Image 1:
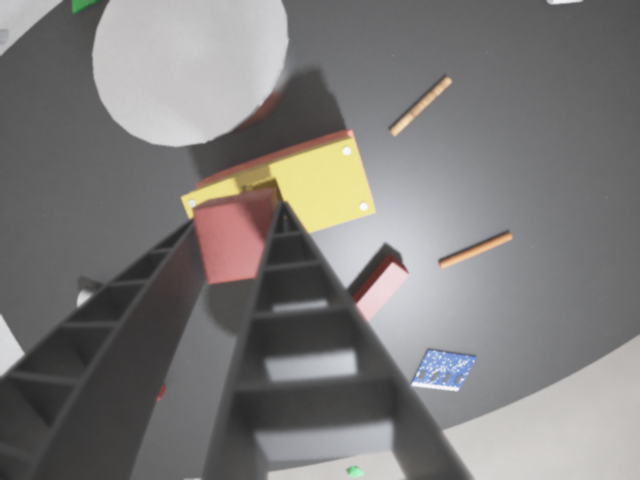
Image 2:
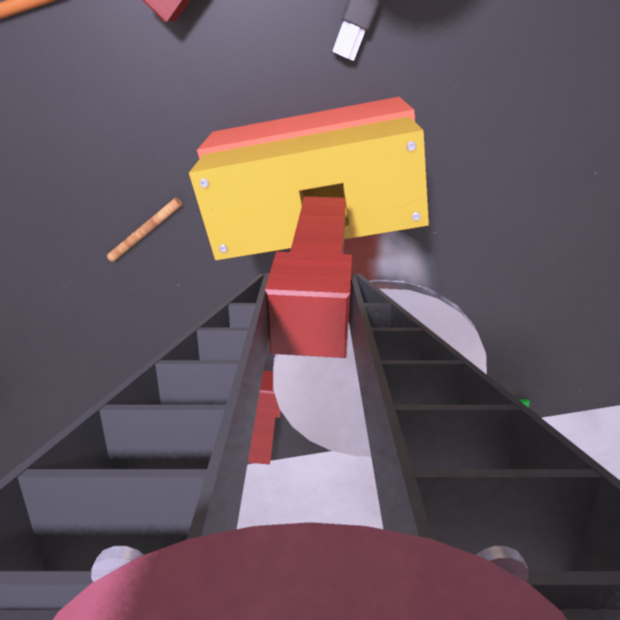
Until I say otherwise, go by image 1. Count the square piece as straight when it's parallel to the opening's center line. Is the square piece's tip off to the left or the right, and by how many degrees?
The left, 5°

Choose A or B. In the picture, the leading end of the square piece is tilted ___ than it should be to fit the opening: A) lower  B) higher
A

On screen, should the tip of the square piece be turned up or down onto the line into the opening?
up

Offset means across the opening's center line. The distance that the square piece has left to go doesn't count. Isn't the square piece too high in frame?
No

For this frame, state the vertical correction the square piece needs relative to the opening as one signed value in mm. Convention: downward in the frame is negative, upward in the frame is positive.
+1.2 mm

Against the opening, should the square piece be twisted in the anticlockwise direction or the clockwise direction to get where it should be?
anticlockwise

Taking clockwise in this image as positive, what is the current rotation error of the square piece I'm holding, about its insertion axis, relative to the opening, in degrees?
+10°

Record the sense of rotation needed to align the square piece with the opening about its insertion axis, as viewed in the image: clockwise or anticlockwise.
anticlockwise
